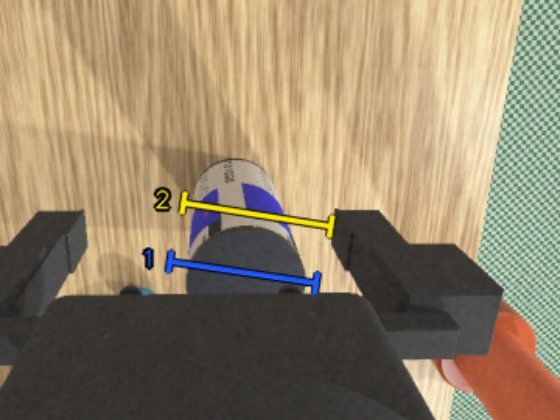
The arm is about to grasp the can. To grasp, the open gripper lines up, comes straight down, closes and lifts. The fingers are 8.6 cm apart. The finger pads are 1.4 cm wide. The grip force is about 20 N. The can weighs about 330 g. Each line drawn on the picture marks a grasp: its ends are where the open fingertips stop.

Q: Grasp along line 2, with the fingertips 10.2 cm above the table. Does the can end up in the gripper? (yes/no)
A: no
